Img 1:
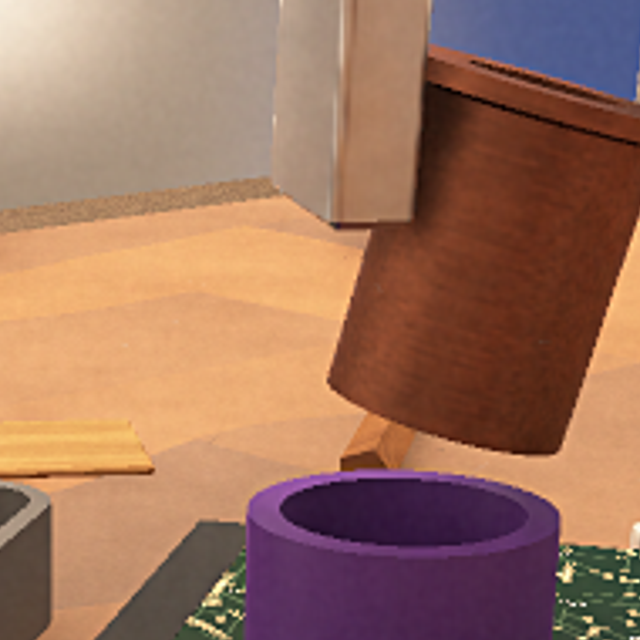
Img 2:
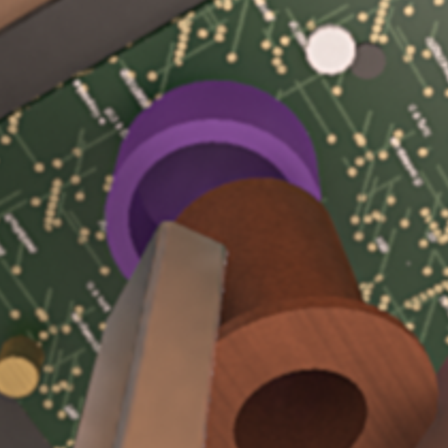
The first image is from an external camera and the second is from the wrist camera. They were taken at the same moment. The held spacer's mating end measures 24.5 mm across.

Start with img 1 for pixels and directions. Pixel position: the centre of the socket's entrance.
(403, 510)
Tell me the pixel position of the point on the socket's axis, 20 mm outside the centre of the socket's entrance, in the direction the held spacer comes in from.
(412, 312)
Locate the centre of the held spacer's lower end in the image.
(443, 413)
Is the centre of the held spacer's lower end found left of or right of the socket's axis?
Right
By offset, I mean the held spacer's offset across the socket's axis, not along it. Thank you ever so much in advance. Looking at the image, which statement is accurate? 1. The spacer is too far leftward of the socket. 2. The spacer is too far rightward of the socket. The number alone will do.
2
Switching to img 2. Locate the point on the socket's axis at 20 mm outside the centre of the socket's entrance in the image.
(209, 288)
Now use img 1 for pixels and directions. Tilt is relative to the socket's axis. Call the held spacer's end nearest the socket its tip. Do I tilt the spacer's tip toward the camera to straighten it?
No.
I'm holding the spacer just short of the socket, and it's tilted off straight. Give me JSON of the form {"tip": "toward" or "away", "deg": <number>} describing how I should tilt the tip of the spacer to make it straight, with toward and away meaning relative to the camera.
{"tip": "away", "deg": 2.1}
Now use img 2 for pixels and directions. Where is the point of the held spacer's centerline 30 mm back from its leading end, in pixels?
(295, 404)
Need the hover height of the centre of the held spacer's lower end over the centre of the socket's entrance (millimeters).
9 mm
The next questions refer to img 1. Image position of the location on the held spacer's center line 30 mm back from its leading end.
(537, 115)
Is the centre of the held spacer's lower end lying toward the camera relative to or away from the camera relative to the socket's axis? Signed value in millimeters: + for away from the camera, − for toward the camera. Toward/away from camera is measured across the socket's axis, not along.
4
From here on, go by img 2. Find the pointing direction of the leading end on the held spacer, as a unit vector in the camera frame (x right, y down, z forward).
[-0.20, -0.44, 0.87]
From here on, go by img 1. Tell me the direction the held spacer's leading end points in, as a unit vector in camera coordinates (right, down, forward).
[-0.26, 0.90, 0.35]
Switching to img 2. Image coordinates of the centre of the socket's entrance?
(214, 221)
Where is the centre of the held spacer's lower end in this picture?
(249, 252)
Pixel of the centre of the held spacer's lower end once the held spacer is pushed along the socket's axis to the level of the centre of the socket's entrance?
(249, 223)
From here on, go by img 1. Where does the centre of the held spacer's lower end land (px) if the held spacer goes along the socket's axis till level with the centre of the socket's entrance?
(439, 501)
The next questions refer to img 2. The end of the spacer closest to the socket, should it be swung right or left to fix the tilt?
It should be swung right.
